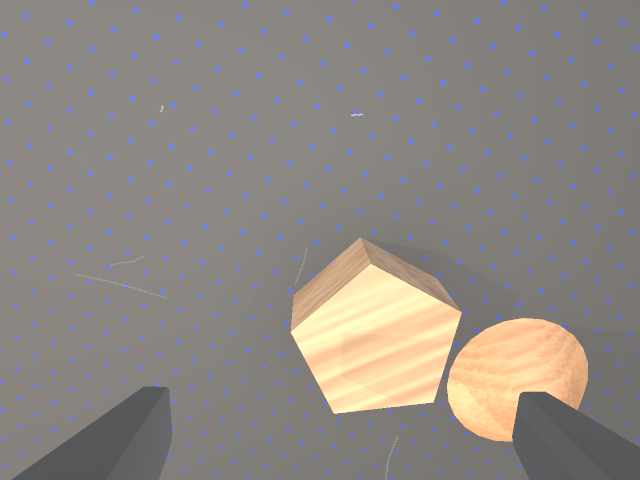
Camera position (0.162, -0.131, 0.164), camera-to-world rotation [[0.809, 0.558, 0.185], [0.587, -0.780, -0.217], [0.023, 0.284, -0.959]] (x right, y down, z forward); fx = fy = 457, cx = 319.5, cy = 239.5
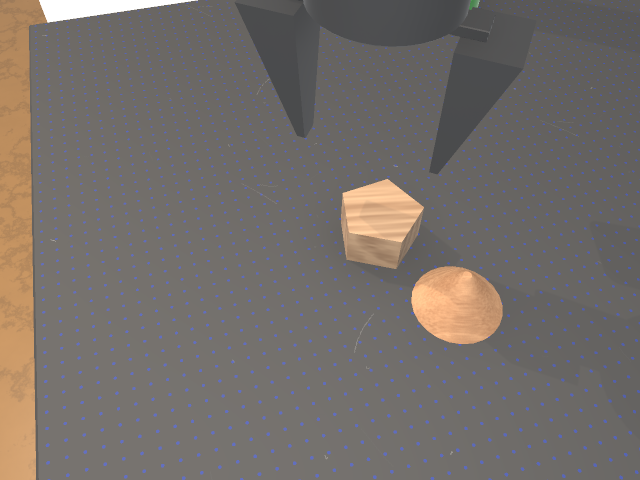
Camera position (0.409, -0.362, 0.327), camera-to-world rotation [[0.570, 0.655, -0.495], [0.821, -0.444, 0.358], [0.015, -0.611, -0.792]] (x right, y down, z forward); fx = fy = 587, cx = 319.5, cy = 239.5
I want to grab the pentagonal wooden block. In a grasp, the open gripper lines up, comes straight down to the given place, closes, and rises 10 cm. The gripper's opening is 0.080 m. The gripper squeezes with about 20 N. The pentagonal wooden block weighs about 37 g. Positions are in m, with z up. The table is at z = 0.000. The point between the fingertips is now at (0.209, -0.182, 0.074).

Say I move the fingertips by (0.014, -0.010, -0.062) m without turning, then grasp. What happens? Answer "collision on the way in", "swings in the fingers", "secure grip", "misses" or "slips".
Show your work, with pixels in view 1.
Open fingertips: (238, 341) and (452, 344)
Their height above the table: 0.012 m
Way in: clear.
The fingers overlap it by 0.018 m from their tips.
Width at the pads: 0.050 m
Once gripped, the pads press on it about 20° from head-on.
Weight: about 37 g
Center of mass: (372, 326), 0.009 m horizontally from the middle of where it's gripped
The pads can hold that.
Answer: secure grip
